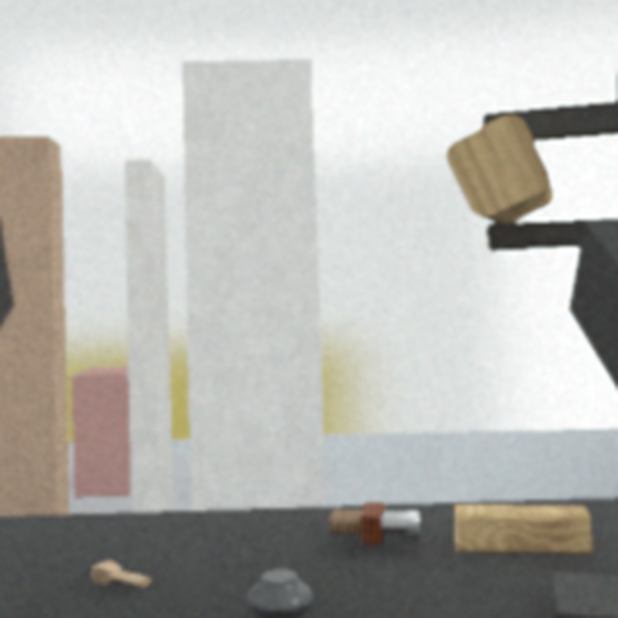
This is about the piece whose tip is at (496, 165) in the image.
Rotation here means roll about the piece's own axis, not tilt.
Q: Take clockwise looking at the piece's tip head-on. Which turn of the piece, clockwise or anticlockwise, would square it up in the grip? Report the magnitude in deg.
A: clockwise, 23°
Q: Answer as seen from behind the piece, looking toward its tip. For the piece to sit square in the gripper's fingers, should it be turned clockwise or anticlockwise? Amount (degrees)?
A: anticlockwise, 23°
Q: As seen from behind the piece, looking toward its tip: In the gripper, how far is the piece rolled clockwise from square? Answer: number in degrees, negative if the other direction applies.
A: +23
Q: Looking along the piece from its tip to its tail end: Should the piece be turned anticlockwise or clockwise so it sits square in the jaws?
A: clockwise
